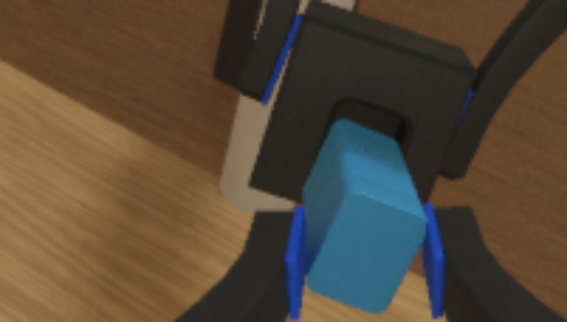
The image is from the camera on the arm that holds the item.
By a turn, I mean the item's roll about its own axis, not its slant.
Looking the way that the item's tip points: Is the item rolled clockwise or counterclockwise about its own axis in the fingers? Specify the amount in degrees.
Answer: Clockwise, 26°
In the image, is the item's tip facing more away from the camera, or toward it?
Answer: Away
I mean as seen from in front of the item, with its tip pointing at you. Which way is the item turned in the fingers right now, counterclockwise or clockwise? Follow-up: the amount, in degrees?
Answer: Counterclockwise, 26°
